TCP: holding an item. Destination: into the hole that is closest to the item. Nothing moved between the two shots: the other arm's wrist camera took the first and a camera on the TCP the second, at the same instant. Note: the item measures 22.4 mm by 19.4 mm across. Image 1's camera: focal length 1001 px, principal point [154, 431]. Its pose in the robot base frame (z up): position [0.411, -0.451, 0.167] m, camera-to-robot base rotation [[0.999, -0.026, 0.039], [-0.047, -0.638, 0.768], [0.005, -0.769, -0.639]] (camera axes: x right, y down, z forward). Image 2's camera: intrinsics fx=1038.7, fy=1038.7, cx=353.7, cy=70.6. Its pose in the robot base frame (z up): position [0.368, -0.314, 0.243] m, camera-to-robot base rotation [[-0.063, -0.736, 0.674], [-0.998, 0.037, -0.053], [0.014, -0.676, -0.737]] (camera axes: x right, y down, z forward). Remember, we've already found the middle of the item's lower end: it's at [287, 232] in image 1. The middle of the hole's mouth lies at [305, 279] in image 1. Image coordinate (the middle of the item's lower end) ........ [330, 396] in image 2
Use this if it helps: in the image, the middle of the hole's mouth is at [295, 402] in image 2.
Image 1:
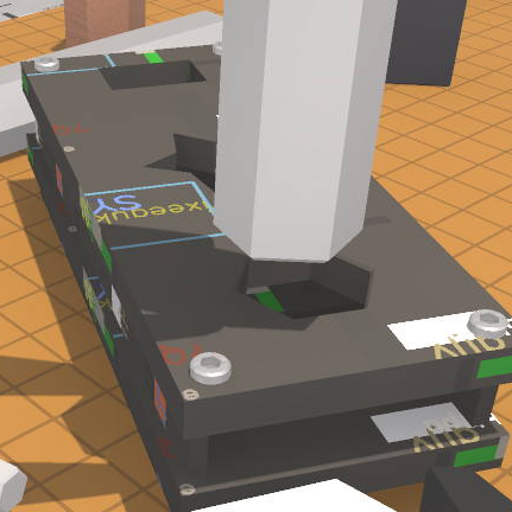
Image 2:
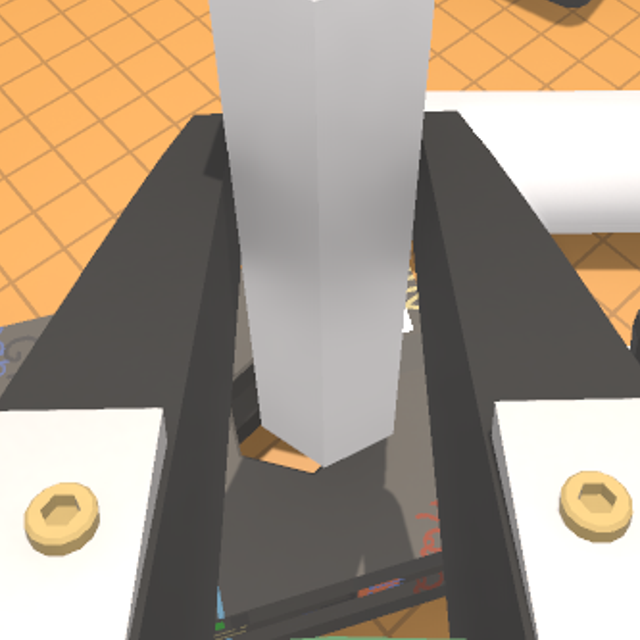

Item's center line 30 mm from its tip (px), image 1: [307, 29]
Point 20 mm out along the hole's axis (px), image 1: [318, 164]
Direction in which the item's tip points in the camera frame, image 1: [0.00, 0.77, 0.64]
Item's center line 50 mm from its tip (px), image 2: [328, 205]
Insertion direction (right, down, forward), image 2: [-0.01, 0.68, 0.74]
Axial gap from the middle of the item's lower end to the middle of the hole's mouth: 11.6 mm
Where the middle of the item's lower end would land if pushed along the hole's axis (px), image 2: [330, 429]
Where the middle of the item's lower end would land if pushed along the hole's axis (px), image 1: [280, 297]

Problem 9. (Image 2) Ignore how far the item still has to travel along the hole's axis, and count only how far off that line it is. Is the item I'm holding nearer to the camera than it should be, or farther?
It's nearer than it should be.

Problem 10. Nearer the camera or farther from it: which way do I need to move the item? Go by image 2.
Farther from it.

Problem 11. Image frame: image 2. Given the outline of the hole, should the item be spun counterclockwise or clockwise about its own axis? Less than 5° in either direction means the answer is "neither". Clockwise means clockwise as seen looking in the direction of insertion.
Counterclockwise
